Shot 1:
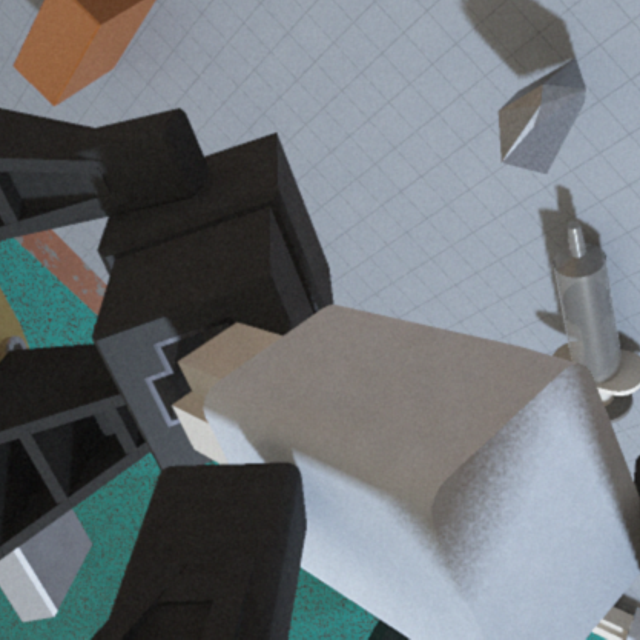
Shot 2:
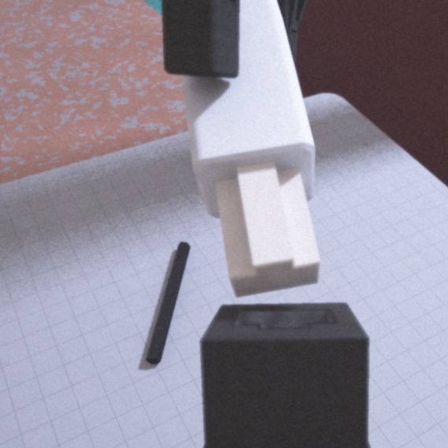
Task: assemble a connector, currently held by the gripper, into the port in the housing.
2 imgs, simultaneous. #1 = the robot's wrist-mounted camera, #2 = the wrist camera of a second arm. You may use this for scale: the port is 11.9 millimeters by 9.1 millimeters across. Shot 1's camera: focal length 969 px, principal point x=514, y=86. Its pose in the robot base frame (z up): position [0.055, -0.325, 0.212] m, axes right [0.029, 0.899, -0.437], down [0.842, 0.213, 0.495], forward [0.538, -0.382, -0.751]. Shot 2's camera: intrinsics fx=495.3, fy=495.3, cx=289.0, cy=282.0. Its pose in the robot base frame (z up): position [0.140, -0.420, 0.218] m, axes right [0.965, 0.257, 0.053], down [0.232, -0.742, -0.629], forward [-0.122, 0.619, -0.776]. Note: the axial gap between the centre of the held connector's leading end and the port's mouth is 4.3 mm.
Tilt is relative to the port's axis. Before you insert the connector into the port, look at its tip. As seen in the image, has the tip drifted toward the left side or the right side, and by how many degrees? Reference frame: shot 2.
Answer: The right side, 9 degrees

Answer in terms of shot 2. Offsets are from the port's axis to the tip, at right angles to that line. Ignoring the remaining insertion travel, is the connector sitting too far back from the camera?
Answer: Yes.

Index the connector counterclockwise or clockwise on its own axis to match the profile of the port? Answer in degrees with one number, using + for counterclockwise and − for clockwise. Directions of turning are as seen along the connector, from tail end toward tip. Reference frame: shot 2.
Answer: -1

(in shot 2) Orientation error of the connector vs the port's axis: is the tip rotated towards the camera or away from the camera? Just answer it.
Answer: towards

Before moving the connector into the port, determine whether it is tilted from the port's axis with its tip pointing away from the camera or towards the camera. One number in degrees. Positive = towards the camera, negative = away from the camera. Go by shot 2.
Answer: 33
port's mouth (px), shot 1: x=216, y=381
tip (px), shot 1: x=231, y=391
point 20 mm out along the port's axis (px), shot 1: x=204, y=523
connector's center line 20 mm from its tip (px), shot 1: x=336, y=436
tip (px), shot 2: x=276, y=281
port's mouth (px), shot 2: x=284, y=316
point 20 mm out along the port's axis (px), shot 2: x=281, y=156
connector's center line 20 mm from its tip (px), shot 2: x=253, y=158
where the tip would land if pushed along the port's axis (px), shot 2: x=277, y=313
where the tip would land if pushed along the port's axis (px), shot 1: x=233, y=366

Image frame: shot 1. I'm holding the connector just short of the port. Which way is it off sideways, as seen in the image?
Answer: Right.

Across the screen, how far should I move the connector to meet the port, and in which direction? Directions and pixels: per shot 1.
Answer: 1.6 mm to the left
